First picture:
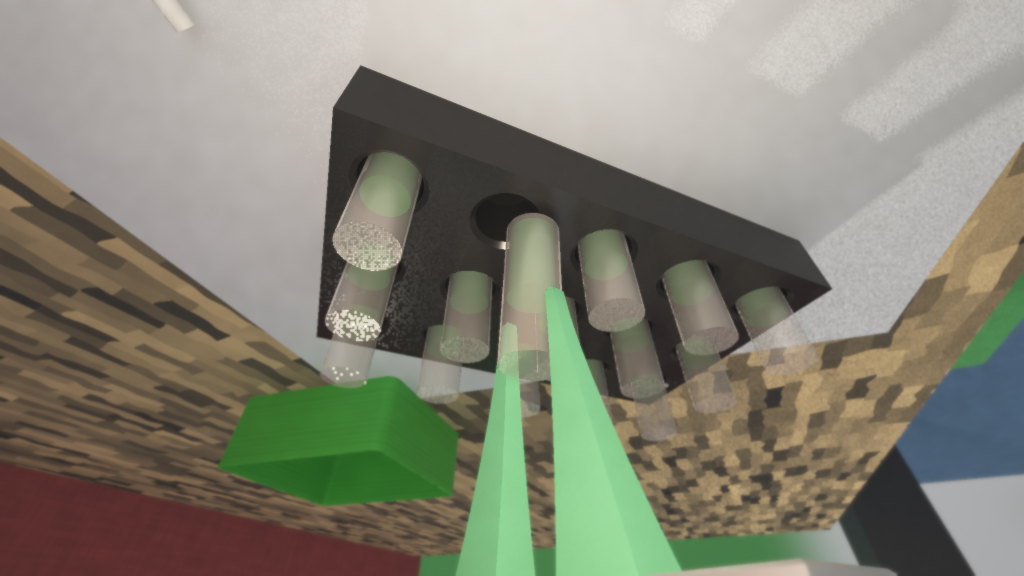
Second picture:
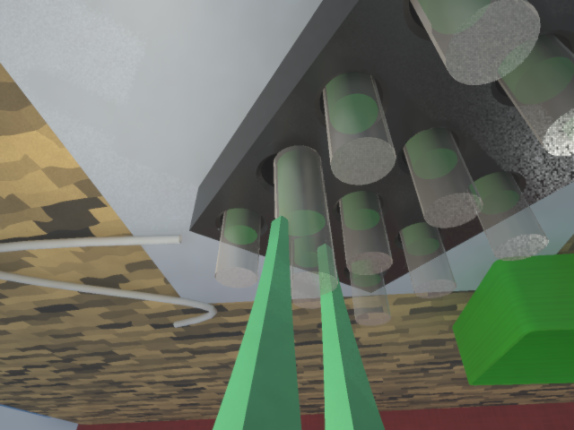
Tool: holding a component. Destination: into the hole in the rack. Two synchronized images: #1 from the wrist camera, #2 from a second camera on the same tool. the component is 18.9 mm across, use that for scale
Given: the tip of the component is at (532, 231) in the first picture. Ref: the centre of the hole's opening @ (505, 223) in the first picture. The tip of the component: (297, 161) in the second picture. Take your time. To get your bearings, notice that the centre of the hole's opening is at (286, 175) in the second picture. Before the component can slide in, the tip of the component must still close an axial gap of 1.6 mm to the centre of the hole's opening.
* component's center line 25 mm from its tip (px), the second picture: (301, 211)
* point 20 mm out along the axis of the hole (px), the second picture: (286, 211)
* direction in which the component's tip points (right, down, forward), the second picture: [-0.04, -0.80, 0.59]
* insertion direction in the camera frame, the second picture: [0.00, -0.78, 0.63]
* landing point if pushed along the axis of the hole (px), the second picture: (297, 158)
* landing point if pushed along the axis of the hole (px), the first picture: (532, 228)

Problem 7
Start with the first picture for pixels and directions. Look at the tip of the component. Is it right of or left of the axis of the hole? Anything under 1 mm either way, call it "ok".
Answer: right

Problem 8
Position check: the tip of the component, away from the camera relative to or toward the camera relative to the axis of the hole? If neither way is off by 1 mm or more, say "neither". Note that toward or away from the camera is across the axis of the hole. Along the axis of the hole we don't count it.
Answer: away

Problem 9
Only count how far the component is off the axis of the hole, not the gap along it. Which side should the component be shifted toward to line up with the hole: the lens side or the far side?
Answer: the lens side

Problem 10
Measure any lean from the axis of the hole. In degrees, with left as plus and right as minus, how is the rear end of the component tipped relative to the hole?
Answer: +2.2°

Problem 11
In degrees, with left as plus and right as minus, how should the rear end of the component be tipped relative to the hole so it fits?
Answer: -2.2°

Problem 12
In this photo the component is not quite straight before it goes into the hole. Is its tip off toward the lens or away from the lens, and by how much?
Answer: Toward the lens, 2.9°

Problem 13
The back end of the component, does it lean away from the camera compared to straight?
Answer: Yes

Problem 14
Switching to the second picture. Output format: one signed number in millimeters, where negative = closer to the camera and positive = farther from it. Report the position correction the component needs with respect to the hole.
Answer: 9

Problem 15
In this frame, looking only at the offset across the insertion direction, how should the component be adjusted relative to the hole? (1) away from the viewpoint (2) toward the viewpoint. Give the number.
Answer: 1
